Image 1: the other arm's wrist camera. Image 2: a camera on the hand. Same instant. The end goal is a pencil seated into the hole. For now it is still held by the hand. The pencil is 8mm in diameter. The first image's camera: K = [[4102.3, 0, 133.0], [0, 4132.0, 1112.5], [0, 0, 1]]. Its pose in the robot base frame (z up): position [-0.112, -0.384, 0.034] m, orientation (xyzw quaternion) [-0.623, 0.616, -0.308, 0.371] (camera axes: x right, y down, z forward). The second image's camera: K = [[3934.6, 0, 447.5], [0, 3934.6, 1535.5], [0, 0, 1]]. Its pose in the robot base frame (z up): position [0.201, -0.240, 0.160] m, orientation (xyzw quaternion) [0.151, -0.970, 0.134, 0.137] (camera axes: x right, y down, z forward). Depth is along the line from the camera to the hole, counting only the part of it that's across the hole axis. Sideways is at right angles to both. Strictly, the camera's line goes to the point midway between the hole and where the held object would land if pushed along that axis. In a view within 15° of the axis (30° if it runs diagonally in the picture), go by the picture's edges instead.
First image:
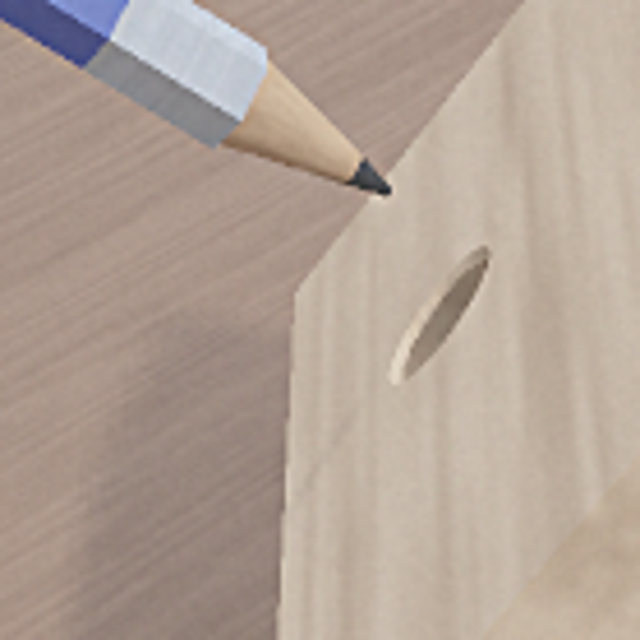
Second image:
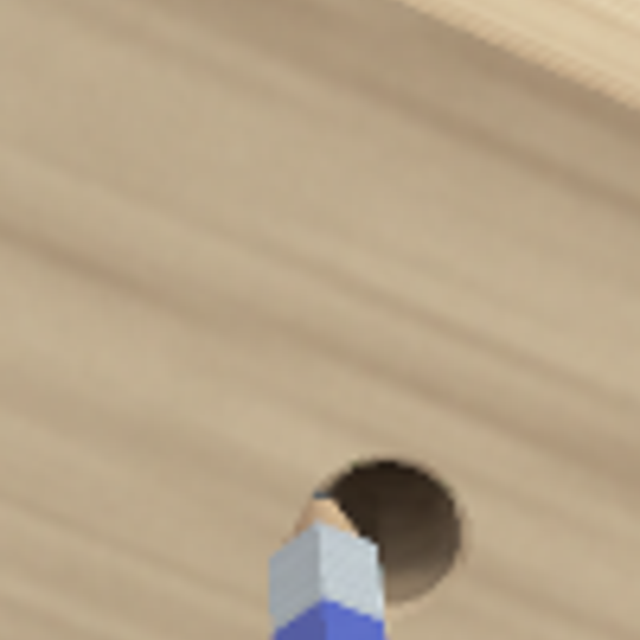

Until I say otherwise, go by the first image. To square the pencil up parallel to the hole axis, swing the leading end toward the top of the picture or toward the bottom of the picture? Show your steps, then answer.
Leading end at (389, 192)
20 mm back along its center line: (155, 47)
If it were straight, that would be at (164, 27)
The difference has a component of 21.1 px toward the bottom of the picture
At about 14.62 px/mm, that's 21.1 / 14.62 = 1.4 mm
Its tail end leans asin(1.4 / 20) = 4° that way, so its leading end points toward the top of the picture
Answer: down
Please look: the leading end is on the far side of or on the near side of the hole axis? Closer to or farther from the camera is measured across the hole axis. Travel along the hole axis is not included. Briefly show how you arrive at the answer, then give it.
The first image: leading end at (389, 192), hole at (439, 315)
The second image: leading end at (319, 494), hole at (386, 537)
Let g be the gap along the axis, d the offset away from the first image's camera, and s the offset downward in the first image
s ≈ -4.9 mm
In the first image it looks 8.0 mm out along the axis: 0.97 g + 0.24 d = 8.0
In the second image it looks -4.5 mm across the axis (right is positive): -1.0 d - 0.08 s = -4.5
Solving: g = 7.0 mm, d = 4.9 mm
Answer: far side
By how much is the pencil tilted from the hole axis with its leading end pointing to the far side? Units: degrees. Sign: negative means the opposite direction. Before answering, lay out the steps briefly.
Leading end at (389, 192)
20 mm back along its center line: (155, 47)
If it were straight, that would be at (164, 27)
The difference has a component of 2.7 px to the near side
At about 2.1 px/mm, that's 2.7 / 2.1 = 1.3 mm
Its tail end leans asin(1.3 / 20) = 4° that way, so its leading end points to the far side
Answer: +4
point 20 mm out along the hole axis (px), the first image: (213, 152)
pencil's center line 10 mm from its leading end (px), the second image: (324, 559)
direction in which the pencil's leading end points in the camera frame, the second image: [-0.06, -0.63, 0.78]
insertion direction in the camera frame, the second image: [0.00, -0.56, 0.83]
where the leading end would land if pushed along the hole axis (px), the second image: (322, 459)
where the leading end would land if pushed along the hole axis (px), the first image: (466, 248)
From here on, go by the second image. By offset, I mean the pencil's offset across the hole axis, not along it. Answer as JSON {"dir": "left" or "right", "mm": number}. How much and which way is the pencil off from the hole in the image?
{"dir": "left", "mm": 4.7}
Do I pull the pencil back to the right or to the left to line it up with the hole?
right
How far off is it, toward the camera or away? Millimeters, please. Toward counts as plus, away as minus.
+5.2 mm
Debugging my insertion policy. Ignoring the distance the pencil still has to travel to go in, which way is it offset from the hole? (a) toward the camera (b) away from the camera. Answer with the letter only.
a
